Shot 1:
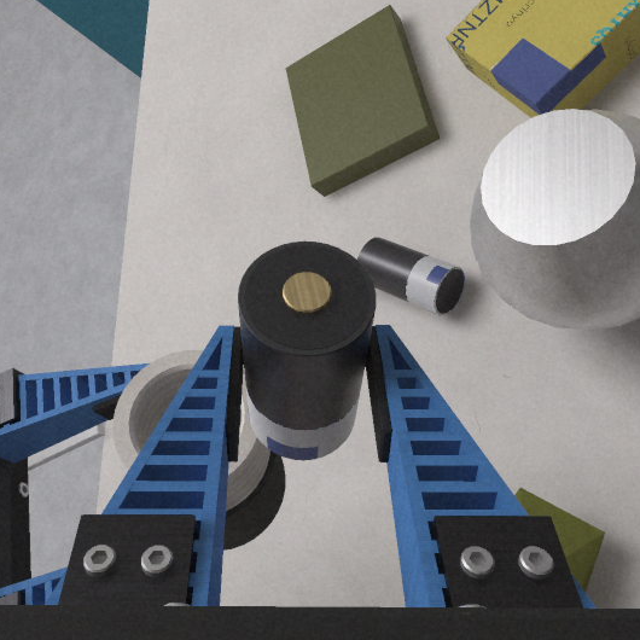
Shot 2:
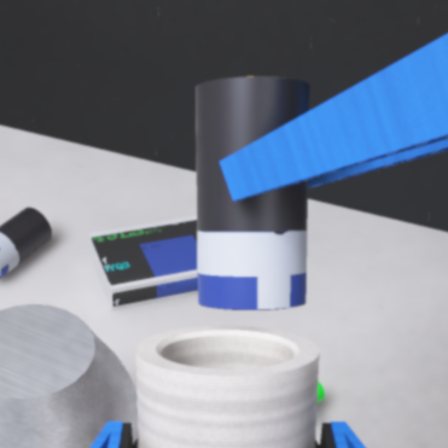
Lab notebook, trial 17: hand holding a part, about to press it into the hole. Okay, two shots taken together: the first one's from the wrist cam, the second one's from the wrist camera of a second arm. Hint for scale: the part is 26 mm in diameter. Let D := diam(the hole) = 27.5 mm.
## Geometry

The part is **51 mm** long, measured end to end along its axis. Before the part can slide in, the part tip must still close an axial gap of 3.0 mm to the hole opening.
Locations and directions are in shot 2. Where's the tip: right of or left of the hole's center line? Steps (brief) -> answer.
Tip at x=251, y=304, hole at x=227, y=347
Gap along the axis ≈ 3.0 mm
Pushed straight in, it lands at x=251, y=316
Its miss has a component of 23.9 px right
Scale that way ≈ 4.47 px/mm
Offset = 23.9 / 4.47 = 5.3 mm
Answer: right

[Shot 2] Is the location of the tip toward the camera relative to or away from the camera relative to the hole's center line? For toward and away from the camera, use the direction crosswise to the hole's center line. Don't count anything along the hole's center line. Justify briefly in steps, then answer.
Shot 2: tip at x=251, y=304, hole at x=227, y=347
Shot 1: tip at x=301, y=409, hole at x=186, y=416
Let g be the gap along the axis, d the offset away from shot 2's camera, and s the offset to the right in shot 2
s ≈ 5.4 mm
In shot 2 it looks 10.6 mm out along the axis: 0.96 g + 0.27 d = 10.6
In shot 1 it looks 25.3 mm across the axis (right is positive): 0.95 d - 0.32 s = 25.3
Solving: g = 3.0 mm, d = 28.5 mm
Answer: away

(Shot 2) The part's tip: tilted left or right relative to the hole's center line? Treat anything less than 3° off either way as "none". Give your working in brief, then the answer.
Tip at x=251, y=304
50 mm back along its center line: x=252, y=85
If it were straight, that would be at x=256, y=82
The difference has a component of 3.5 px left
At about 4.46 px/mm, that's 3.5 / 4.46 = 0.8 mm
Its tail end leans asin(0.8 / 50) = 1° that way, so its tip points right
Answer: none

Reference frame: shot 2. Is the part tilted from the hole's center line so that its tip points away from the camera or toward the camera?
toward
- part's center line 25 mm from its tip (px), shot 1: x=304, y=359
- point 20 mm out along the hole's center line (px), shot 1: x=169, y=382
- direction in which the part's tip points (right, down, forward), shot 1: [0.02, 0.58, 0.82]
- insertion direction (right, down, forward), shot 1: [0.11, 0.55, 0.83]
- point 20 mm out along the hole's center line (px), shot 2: x=228, y=250
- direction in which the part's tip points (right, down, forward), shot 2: [0.01, 0.98, 0.20]
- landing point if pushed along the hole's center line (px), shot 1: x=302, y=414
